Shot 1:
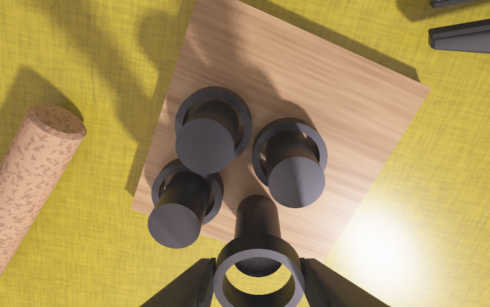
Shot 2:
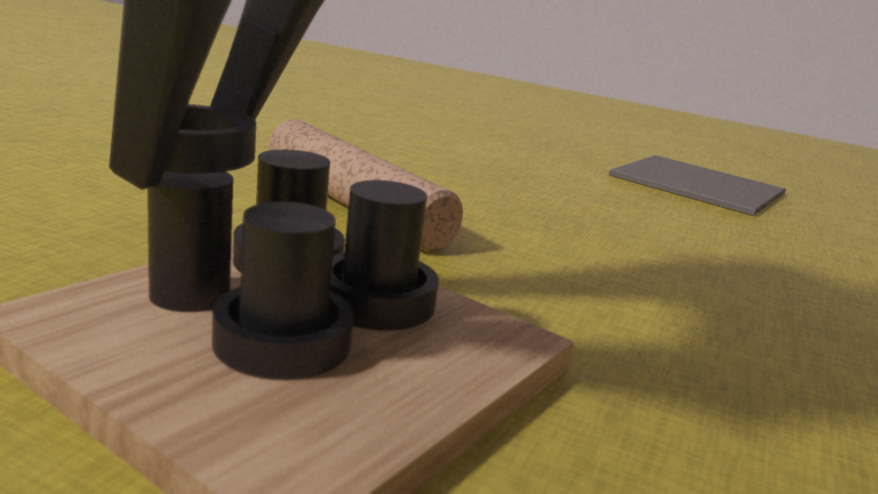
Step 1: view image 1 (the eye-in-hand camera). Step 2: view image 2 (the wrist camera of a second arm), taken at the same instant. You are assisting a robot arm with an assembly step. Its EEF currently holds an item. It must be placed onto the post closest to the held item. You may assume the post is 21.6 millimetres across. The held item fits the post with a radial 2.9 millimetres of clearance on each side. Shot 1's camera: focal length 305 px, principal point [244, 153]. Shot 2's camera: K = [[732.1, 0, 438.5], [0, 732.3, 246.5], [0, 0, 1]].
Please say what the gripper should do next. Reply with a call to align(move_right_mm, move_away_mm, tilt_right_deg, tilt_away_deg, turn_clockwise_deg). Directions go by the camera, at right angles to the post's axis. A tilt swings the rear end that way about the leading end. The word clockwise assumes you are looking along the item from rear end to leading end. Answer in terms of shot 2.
align(1.0, -0.5, 0, 0, 0)
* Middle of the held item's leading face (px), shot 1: [258, 268]
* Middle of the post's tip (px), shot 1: [257, 256]
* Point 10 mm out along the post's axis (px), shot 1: [258, 274]
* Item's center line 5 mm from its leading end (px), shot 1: [258, 277]
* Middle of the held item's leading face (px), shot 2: [187, 154]
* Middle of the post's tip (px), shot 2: [191, 176]
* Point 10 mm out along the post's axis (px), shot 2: [191, 139]
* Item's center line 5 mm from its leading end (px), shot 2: [187, 135]
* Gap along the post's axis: 0.006 m
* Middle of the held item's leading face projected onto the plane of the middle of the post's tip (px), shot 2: [187, 175]
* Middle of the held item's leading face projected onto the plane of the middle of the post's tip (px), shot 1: [258, 258]
